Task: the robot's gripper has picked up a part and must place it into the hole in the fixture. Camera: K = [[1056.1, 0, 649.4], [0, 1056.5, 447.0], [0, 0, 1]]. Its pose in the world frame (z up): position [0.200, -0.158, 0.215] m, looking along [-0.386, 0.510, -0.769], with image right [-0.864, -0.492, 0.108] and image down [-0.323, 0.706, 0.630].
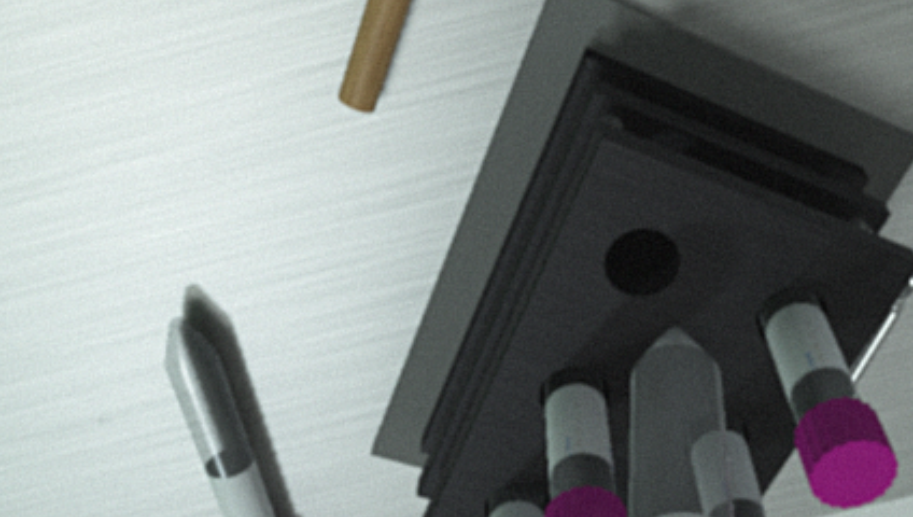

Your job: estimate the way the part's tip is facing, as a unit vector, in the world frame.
[-0.09, -0.05, -0.99]
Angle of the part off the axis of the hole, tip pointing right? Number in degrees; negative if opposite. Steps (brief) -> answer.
Tip at [674, 336]
30 mm back along its center line: [679, 483]
If it were straight, that would be at [707, 482]
The difference has a component of 27.5 px left
At about 8.85 px/mm, that's 27.5 / 8.85 = 3.1 mm
Its rear end leans asin(3.1 / 30) = 6° that way, so its tip points right
Answer: 6
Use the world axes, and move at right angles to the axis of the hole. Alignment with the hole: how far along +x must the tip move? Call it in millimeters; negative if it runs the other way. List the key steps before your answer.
Move right ≈ -2.5 mm, along [-0.76, -0.65, 0.00]
Move to the far side ≈ 16.4 mm, along [-0.65, 0.76, 0.00]
x: -2.5 × -0.76 + 16.4 × -0.65 = -8.8 mm
Answer: -8.8
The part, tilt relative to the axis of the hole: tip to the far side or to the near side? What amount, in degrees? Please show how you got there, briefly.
If it were straight, the part would be seen about 34° from end-on
It's seen about 33° from end-on
Its rear end leans 34 - 33 = 1° to the near side, so its tip points to the far side
Answer: far side, 1°
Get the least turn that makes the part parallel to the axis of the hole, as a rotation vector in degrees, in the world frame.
[3, -5, 0]
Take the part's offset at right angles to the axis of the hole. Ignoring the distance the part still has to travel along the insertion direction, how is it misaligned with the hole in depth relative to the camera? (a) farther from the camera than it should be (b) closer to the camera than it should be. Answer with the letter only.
b
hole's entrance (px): [642, 263]
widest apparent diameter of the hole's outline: 77 px
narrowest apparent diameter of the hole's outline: 67 px
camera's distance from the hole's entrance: 19.4 cm
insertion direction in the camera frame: [-0.11, -0.63, 0.77]
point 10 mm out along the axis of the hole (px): [648, 291]
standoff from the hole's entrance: 49.4 mm
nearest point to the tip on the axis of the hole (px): [677, 432]
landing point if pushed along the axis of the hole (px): [638, 177]
